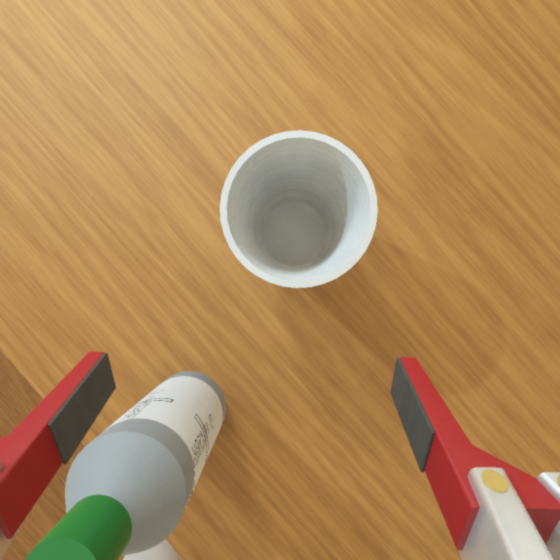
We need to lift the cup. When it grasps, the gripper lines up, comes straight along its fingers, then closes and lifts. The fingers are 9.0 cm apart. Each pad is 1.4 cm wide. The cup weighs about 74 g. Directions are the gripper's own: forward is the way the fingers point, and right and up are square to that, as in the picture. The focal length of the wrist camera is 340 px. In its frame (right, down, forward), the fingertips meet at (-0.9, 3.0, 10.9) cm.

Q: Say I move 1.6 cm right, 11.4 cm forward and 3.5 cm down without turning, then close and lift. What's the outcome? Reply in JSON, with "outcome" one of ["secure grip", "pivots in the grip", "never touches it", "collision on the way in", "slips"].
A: {"outcome": "never touches it"}
